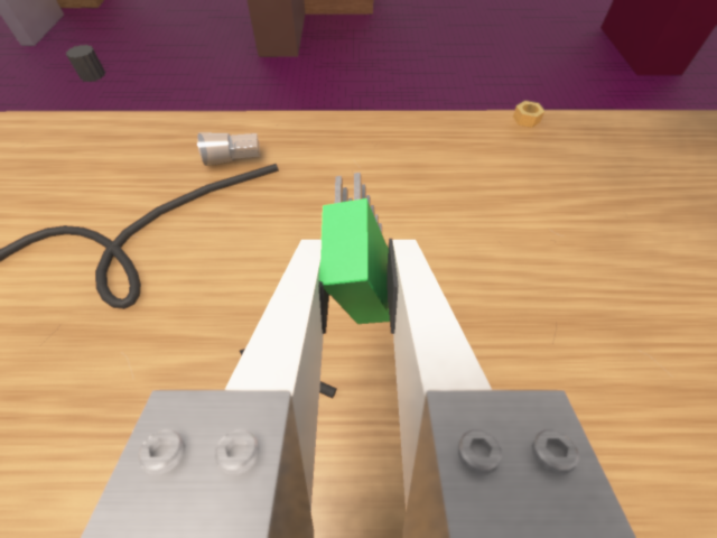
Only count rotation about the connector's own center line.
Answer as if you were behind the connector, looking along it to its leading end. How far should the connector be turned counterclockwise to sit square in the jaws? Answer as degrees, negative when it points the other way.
-15
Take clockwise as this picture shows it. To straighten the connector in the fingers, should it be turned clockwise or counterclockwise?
clockwise
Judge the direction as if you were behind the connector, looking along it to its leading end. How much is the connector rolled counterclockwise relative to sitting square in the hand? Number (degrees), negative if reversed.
15
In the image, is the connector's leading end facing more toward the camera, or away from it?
away
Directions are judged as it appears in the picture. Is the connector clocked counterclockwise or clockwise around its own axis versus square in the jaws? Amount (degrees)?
15° counterclockwise
